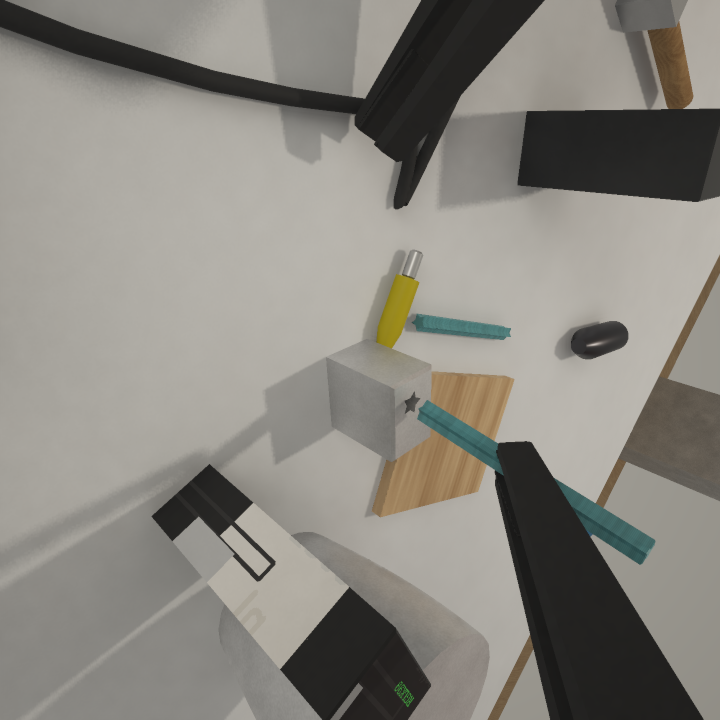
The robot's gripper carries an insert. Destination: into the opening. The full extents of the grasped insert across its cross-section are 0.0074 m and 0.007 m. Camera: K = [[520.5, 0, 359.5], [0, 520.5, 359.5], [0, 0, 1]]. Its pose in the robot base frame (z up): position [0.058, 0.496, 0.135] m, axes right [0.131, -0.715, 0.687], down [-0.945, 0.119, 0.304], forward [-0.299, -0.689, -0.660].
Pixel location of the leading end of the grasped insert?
(423, 409)
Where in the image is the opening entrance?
(411, 403)
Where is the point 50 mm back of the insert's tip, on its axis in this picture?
(558, 494)
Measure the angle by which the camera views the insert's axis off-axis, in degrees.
62°
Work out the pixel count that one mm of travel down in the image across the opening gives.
2.9
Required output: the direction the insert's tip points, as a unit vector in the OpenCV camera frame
[-0.68, -0.42, 0.60]
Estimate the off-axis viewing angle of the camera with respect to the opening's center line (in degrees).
56°
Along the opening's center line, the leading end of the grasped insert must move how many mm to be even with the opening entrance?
5 mm
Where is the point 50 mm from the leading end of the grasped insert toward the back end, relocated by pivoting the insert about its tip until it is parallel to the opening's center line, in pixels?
(563, 476)
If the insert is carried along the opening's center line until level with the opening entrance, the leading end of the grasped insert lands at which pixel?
(411, 404)
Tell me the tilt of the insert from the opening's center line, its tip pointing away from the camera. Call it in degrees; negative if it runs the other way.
-4
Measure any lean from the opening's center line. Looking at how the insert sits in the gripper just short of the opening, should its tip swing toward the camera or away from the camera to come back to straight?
Its tip should swing 4° away from the camera.
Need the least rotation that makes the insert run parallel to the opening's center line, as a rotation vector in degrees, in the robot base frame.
[-1, 7, 0]
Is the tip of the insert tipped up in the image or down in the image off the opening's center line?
Up
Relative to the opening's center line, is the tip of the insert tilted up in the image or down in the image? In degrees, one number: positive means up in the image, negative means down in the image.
6
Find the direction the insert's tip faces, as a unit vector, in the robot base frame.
[0.13, 0.02, -0.99]
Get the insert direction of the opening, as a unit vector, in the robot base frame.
[0.00, 0.00, -1.00]
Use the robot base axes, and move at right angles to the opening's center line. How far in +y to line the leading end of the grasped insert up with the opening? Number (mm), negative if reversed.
0
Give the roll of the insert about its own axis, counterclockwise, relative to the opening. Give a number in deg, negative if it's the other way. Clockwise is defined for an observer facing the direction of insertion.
2
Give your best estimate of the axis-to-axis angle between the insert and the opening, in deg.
7°
